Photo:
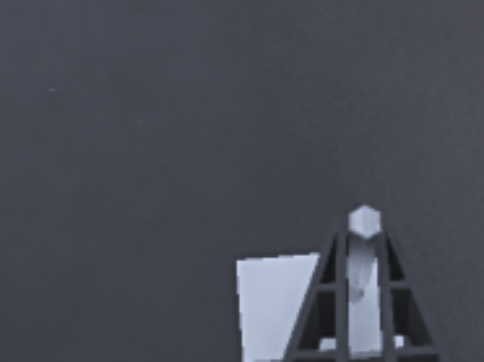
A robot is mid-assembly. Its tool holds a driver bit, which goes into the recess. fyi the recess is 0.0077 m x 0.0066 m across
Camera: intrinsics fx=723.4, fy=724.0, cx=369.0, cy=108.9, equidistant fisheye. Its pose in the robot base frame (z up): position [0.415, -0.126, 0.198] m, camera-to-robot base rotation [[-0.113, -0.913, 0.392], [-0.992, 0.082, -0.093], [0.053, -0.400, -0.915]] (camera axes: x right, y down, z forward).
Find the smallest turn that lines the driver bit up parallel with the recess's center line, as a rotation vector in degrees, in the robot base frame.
[0, -2, 0]

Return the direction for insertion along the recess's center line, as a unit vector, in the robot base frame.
[0.00, 0.00, -1.00]

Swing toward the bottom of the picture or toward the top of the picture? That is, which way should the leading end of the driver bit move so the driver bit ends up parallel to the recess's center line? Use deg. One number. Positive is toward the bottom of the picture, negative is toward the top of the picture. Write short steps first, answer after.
Leading end at (357, 277)
50 mm back along its center line: (364, 225)
If it were straight, that would be at (366, 232)
The difference has a component of 7.5 px toward the top of the picture
At about 4.87 px/mm, that's 7.5 / 4.87 = 1.5 mm
Its upper end leans asin(1.5 / 50) = 2° that way, so its leading end points toward the bottom of the picture
Final answer: -2

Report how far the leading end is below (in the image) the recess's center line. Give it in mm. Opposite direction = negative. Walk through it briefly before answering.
Leading end at (357, 277), recess at (351, 289)
Gap along the axis ≈ 8.6 mm
Pushed straight in, it lands at (356, 282)
Its miss has a component of 6.8 px toward the top of the picture
Scale that way ≈ 3.55 px/mm
Offset = 6.8 / 3.55 = 1.9 mm
Final answer: -1.9

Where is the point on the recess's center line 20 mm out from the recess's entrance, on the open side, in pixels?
(353, 276)

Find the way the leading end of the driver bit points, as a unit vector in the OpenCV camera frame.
[-0.05, 0.43, 0.90]

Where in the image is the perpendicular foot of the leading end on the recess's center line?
(352, 284)
